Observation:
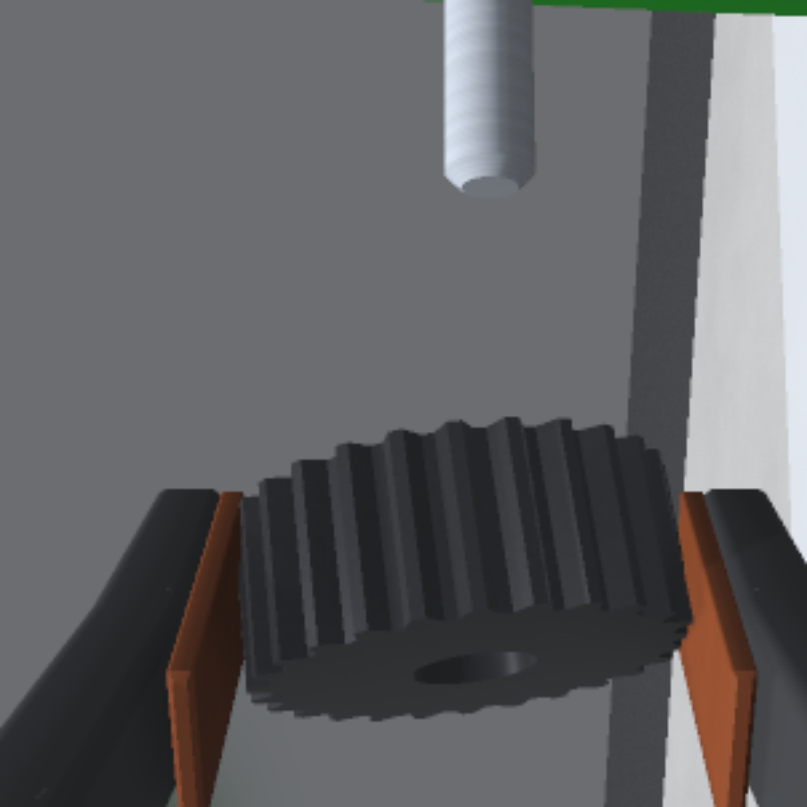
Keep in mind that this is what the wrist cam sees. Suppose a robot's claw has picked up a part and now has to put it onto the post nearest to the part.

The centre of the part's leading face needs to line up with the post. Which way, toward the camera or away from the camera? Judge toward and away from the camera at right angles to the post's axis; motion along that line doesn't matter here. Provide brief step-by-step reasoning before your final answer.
Leading end at (451, 501), post at (490, 187)
Gap along the axis ≈ 36.7 mm
Pushed straight on, it lands at (451, 163)
Its miss has a component of 24.4 px toward the camera
Scale that way ≈ 3.71 px/mm
Offset = 24.4 / 3.71 = 6.6 mm
Final answer: Away
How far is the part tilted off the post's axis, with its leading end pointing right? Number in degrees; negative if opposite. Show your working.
Leading end at (451, 501)
10 mm back along its center line: (464, 598)
If it were straight, that would be at (451, 601)
The difference has a component of 13.2 px right
At about 10.27 px/mm, that's 13.2 / 10.27 = 1.3 mm
Its tail end leans asin(1.3 / 10) = 7° that way, so its leading end points left
Final answer: -7
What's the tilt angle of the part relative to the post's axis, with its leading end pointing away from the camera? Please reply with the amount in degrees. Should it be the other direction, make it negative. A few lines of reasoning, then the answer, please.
Leading end at (451, 501)
10 mm back along its center line: (464, 598)
If it were straight, that would be at (451, 601)
The difference has a component of 1.8 px toward the camera
At about 1.45 px/mm, that's 1.8 / 1.45 = 1.2 mm
Its tail end leans asin(1.2 / 10) = 7° that way, so its leading end points away from the camera
Final answer: +7
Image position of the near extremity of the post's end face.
(490, 176)
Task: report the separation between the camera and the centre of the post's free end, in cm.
17.0 cm
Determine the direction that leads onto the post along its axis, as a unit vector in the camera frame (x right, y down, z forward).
[0.00, -0.95, 0.31]
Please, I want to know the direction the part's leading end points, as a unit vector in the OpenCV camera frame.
[-0.13, -0.90, 0.42]
